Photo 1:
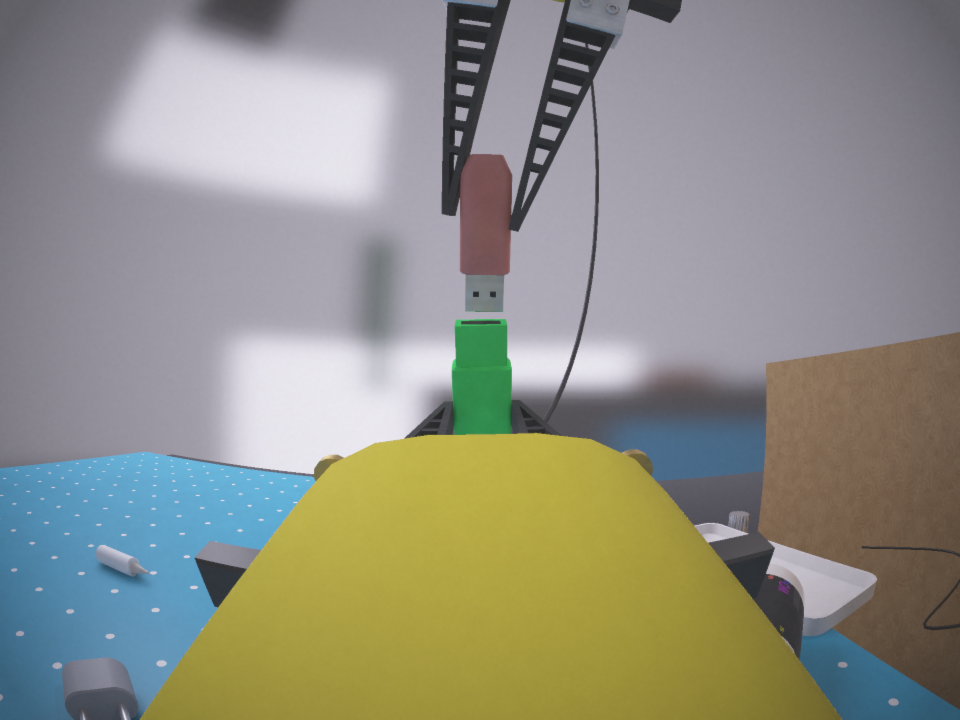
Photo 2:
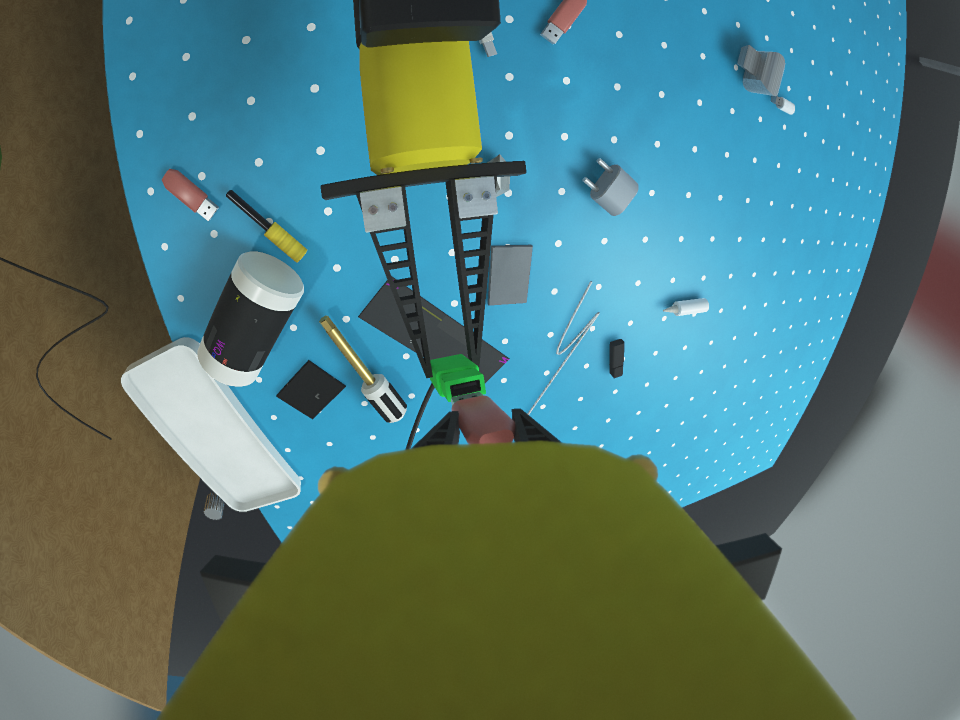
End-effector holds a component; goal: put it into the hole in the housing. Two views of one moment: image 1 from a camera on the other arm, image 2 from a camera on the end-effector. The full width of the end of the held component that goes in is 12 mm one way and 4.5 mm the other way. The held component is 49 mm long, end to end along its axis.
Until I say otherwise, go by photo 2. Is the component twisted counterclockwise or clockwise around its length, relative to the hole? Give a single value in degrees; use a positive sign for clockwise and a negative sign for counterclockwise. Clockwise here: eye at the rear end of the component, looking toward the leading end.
0
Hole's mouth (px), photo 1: (480, 322)
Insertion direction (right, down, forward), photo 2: [-0.24, -0.17, 0.96]

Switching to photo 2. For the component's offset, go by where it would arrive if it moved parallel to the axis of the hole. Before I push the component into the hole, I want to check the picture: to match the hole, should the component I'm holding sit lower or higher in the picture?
higher

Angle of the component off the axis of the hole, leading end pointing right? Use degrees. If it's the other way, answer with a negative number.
2

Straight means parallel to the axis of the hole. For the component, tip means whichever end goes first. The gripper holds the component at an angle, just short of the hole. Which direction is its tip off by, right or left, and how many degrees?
Right, 2 degrees
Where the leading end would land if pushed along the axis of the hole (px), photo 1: (484, 319)
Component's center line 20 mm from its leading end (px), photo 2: (476, 413)
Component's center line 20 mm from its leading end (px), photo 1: (485, 247)

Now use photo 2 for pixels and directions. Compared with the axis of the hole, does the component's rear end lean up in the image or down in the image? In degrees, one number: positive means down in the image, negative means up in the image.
-1
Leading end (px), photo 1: (484, 310)
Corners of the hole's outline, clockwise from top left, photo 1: (461, 320), (500, 320), (501, 324), (460, 324)
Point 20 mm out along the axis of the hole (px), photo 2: (477, 401)
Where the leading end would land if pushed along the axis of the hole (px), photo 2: (464, 397)

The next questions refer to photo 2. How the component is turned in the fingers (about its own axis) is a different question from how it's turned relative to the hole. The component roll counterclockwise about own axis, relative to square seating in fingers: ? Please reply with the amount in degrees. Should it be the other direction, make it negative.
7
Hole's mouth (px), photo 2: (465, 388)
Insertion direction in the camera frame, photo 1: [0.02, 0.94, 0.33]
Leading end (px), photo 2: (466, 399)
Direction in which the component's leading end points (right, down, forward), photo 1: [-0.01, 0.93, 0.36]
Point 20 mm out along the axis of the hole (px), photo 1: (479, 258)
